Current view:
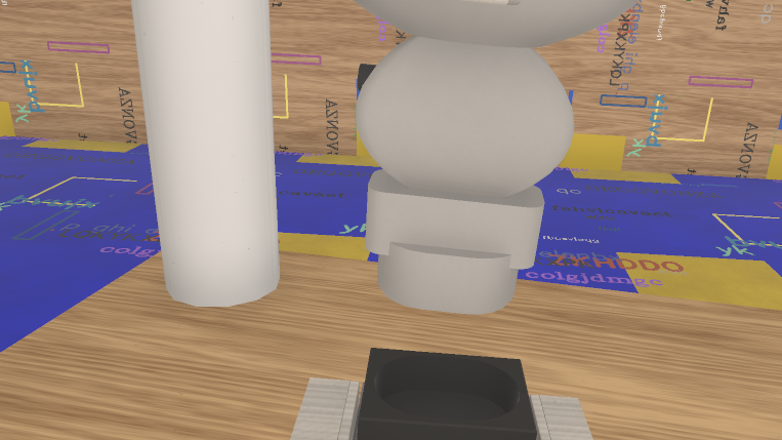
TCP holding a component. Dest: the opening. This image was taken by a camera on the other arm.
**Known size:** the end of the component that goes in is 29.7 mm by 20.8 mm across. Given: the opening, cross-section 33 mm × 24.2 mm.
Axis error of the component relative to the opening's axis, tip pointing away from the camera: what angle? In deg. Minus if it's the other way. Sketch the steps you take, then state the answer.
Tip at (445, 288)
50 mm back along its center line: (472, 48)
If it were straight, that would be at (472, 46)
The difference has a component of 1.3 px nearer to the camera
At about 0.49 px/mm, that's 1.3 / 0.49 = 2.7 mm
Its tail end leans asin(2.7 / 50) = 3° that way, so its tip points further from the camera
=> 3
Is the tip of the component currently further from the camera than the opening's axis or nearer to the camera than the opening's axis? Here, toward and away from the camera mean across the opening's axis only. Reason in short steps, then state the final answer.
Tip at (445, 288), opening at (447, 385)
Gap along the axis ≈ 23.1 mm
Pushed straight in, it lands at (435, 378)
Its miss has a component of 5.2 px further from the camera
Scale that way ≈ 2.48 px/mm
Offset = 5.2 / 2.48 = 2.1 mm
=> Further
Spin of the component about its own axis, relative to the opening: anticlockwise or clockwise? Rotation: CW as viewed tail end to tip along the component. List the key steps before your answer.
Across its tip, its midline runs from (381, 281) to (509, 295)
Matched to the opening, that would run from (381, 283) to (509, 293)
So it's rolled about 3° clockwise
=> Clockwise
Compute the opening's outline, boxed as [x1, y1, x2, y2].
[374, 355, 519, 420]
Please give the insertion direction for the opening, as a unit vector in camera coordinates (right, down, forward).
[-0.09, 0.92, 0.39]
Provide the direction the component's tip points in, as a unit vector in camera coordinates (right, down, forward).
[-0.09, 0.89, 0.44]
